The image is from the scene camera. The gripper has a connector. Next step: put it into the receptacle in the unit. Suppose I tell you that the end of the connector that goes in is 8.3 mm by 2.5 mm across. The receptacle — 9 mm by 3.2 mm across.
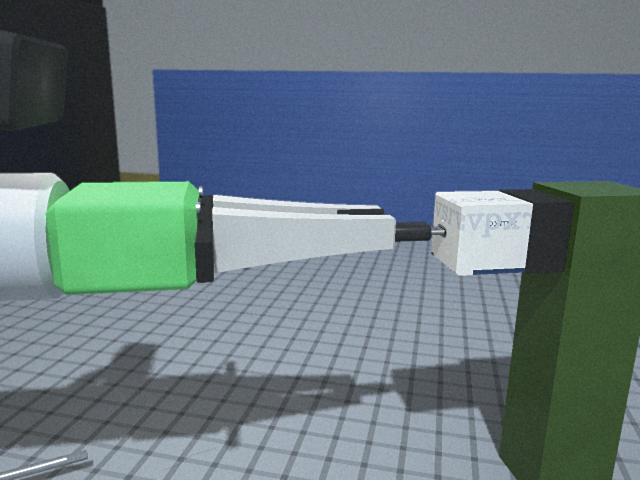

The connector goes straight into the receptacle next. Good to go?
Yes. It's lined up and straight, so slide it straight in.
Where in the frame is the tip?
[441, 230]
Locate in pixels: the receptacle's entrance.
[441, 230]
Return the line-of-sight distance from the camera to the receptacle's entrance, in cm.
25.2 cm
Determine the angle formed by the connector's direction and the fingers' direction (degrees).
0°
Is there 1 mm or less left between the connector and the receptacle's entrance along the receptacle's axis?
Yes
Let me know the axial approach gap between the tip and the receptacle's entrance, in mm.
0.2 mm
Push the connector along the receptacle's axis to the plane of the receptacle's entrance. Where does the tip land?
[441, 230]
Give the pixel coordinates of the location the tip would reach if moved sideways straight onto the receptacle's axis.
[441, 230]
